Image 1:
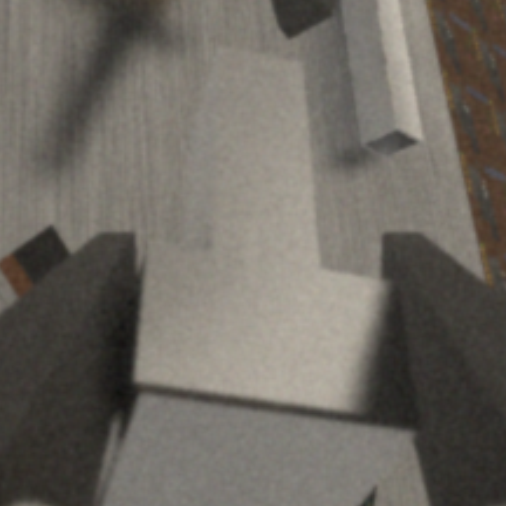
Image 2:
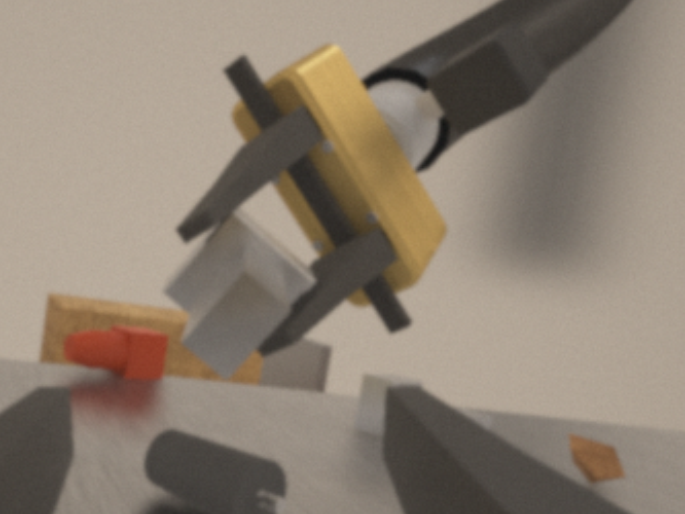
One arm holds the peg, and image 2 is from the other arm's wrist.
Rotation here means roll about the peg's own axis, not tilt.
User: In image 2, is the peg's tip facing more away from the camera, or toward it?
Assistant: Toward

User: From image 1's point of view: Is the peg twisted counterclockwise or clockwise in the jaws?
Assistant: Clockwise

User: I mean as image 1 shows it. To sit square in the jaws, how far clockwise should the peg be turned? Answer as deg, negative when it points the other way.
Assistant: -15

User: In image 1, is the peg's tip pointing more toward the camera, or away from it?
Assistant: Away
